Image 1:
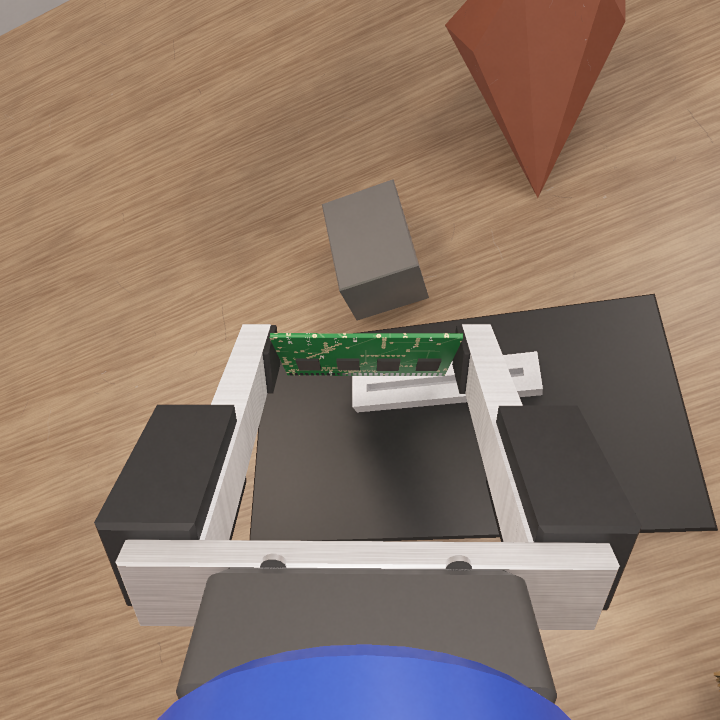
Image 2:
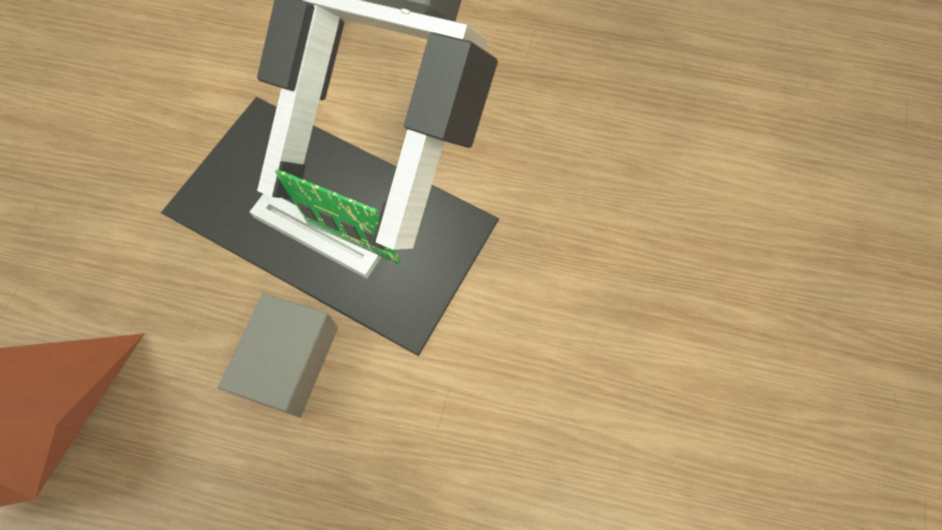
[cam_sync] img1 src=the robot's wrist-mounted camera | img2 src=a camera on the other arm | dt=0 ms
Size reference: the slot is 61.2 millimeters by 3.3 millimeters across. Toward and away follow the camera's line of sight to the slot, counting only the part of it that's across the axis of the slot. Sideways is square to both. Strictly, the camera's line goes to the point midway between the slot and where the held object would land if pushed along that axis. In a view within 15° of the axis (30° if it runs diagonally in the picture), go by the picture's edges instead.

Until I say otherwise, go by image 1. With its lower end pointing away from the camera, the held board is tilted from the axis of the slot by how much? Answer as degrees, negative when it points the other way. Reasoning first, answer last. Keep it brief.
Lower end at (366, 373)
30 mm back along its center line: (366, 347)
If it were straight, that would be at (342, 339)
The difference has a component of 16.1 px nearer to the camera
At about 2.62 px/mm, that's 16.1 / 2.62 = 6.1 mm
Its top leans asin(6.1 / 30) = 12° that way, so its lower end points further from the camera
=> 12
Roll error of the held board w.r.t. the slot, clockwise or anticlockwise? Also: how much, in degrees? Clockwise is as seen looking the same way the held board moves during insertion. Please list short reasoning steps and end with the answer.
Across its lower end, its midline runs from (290, 373) to (442, 374)
Matched to the slot, that would run from (290, 375) to (442, 372)
So it's rolled about 1° clockwise
=> 1° clockwise
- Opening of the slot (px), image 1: (442, 379)
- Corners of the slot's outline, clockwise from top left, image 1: (366, 384), (522, 367), (524, 375), (366, 391)
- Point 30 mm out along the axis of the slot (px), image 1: (430, 347)
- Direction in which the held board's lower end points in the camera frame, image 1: [0.01, 0.32, 0.95]
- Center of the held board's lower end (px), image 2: (352, 242)
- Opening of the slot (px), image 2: (314, 231)
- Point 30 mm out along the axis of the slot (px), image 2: (300, 205)
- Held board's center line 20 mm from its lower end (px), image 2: (339, 218)
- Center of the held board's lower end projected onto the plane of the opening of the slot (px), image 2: (357, 253)
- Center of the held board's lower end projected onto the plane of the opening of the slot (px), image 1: (375, 387)
